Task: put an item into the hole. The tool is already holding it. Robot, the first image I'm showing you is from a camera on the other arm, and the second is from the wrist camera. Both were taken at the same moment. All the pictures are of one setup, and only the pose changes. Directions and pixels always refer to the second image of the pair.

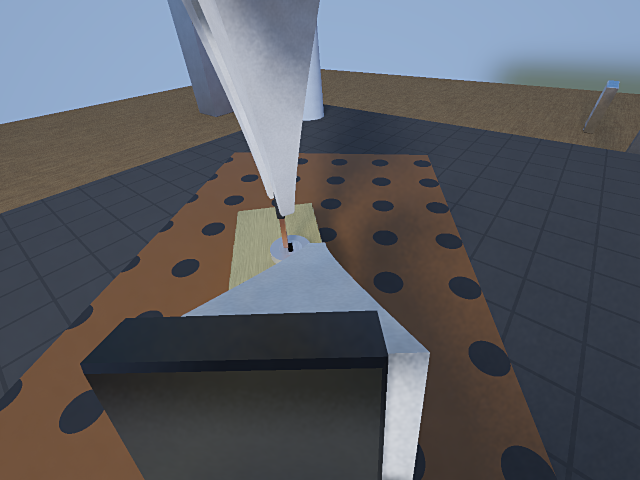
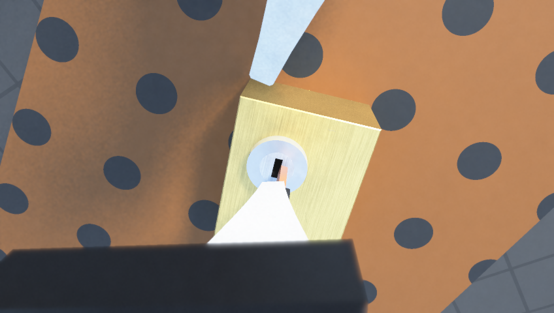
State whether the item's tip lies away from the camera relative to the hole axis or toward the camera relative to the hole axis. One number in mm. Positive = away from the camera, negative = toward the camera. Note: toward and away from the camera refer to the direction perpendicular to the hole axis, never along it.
1
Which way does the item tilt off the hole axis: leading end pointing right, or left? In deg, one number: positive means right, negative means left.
0
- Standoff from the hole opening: 0 mm

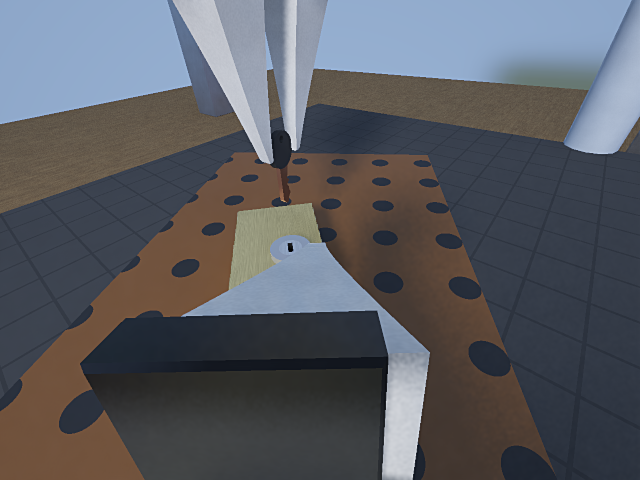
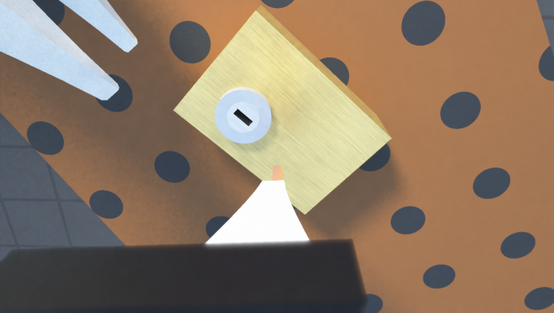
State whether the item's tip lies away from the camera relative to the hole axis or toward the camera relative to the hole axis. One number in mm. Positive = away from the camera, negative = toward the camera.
14
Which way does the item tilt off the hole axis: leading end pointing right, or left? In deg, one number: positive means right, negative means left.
0
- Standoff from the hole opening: 20 mm

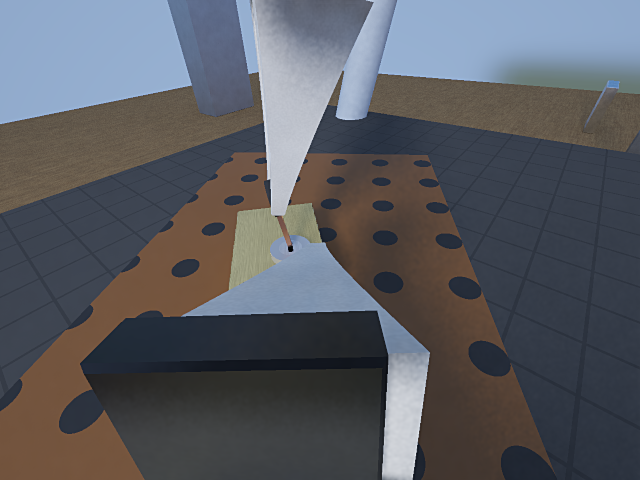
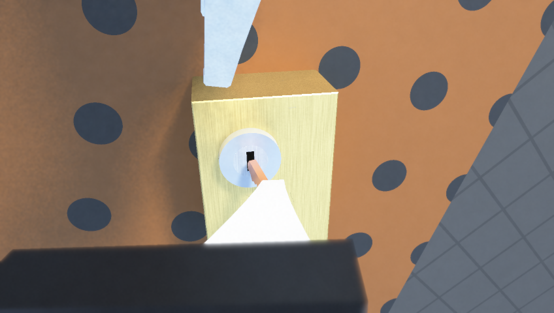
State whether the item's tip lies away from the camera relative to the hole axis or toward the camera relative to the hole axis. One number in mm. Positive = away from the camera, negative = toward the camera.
1
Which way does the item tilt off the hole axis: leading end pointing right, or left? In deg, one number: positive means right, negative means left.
-9
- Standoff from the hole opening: 1 mm

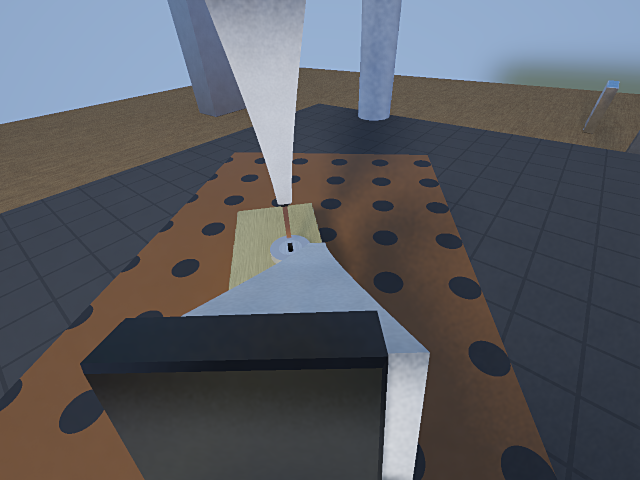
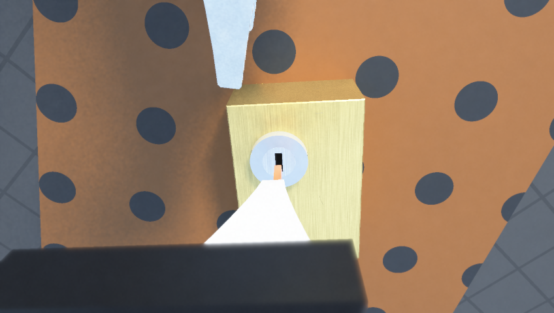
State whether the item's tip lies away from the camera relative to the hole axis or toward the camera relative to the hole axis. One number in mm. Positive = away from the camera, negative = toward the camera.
0
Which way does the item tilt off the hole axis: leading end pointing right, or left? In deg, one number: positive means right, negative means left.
0
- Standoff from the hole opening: 8 mm
